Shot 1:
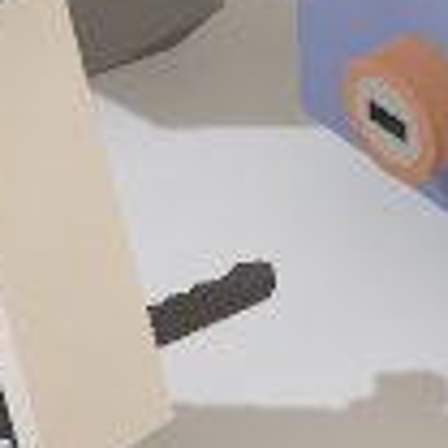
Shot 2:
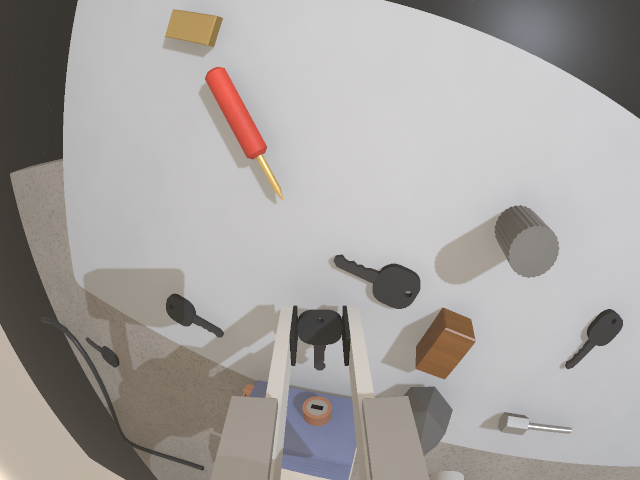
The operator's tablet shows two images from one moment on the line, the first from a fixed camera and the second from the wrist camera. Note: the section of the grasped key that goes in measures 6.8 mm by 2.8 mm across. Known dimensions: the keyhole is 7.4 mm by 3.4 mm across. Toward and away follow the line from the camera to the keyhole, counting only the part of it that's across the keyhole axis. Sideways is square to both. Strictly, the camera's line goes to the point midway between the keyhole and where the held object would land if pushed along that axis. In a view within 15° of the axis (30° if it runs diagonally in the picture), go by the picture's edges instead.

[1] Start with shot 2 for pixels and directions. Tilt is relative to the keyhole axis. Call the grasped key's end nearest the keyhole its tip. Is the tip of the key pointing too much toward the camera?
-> No
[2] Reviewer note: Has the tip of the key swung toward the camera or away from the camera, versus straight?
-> The tip has swung 7.0° away from the camera.
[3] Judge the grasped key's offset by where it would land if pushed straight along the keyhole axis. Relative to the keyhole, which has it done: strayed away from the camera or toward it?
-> away
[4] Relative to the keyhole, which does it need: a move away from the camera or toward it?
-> toward
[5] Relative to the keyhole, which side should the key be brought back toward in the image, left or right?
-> Left
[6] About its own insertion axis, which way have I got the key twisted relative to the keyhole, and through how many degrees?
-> Counterclockwise, through 14.4 degrees.
